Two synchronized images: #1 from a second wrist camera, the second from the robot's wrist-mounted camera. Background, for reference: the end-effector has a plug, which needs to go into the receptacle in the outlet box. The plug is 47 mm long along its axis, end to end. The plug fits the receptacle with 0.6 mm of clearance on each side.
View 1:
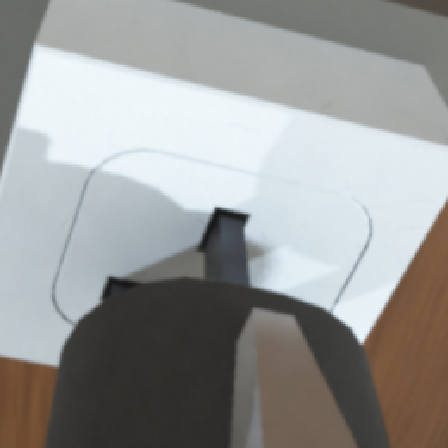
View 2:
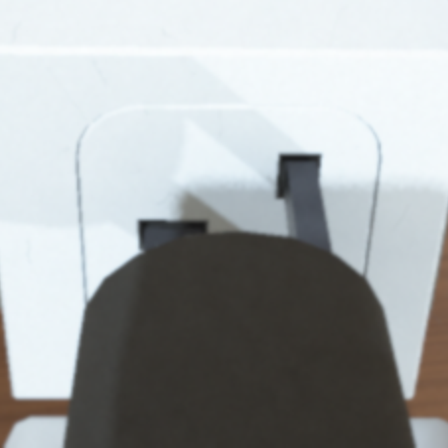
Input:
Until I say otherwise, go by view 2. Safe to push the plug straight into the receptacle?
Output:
Yes. It's lined up and straight, so guide it straight in.
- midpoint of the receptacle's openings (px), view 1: (208, 266)
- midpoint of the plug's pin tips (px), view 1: (208, 267)
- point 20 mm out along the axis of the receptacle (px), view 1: (214, 390)
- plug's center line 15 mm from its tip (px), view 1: (212, 357)
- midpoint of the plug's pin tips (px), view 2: (227, 236)
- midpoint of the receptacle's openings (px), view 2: (226, 235)
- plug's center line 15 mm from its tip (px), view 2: (230, 337)
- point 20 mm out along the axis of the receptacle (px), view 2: (231, 377)
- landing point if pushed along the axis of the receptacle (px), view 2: (227, 235)
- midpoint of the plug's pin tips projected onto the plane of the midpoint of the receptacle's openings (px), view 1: (208, 266)
